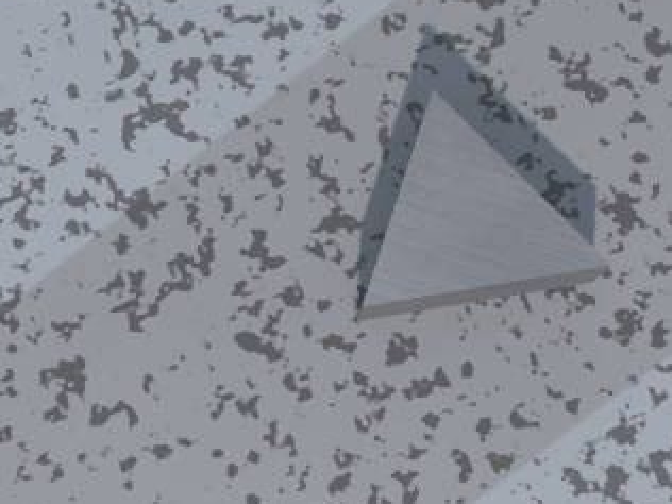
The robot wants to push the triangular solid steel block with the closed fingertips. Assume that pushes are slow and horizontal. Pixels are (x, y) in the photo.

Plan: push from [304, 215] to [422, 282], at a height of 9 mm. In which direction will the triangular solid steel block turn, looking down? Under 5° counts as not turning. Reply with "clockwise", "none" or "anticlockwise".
anticlockwise
